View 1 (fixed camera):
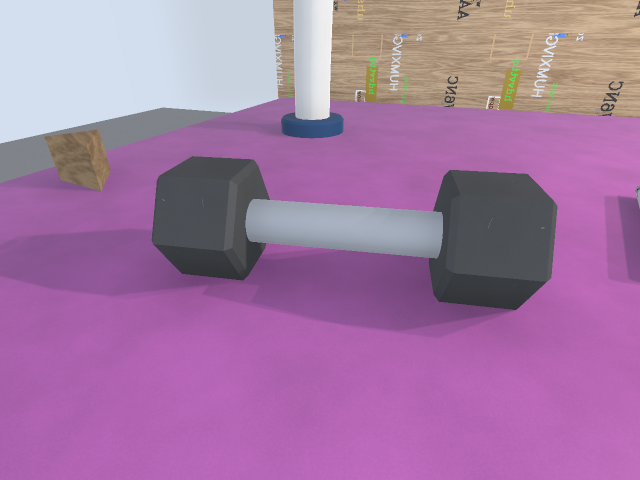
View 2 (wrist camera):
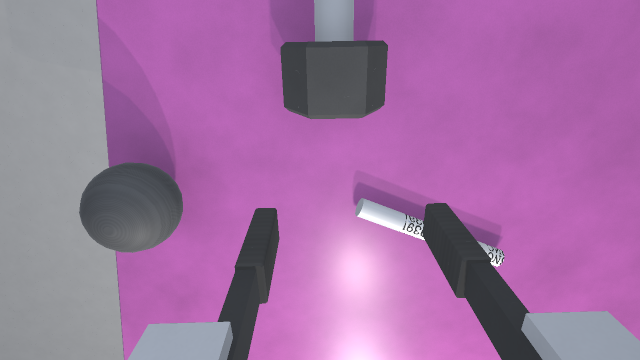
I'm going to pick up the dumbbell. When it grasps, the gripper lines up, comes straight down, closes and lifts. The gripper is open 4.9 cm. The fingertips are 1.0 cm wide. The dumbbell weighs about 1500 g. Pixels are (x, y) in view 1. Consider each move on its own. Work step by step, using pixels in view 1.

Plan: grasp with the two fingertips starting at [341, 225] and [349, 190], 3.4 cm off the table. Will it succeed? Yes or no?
Way in: a finger hits the dumbbell at [351, 219].
Answer: No

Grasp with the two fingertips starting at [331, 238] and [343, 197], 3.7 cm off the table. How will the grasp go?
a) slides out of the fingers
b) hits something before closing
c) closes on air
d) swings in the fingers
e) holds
Way in: clear.
The fingers overlap it by 0.4 cm from their tips.
They meet a corner or a slope.
That's too steep for friction to hold.
Answer: a
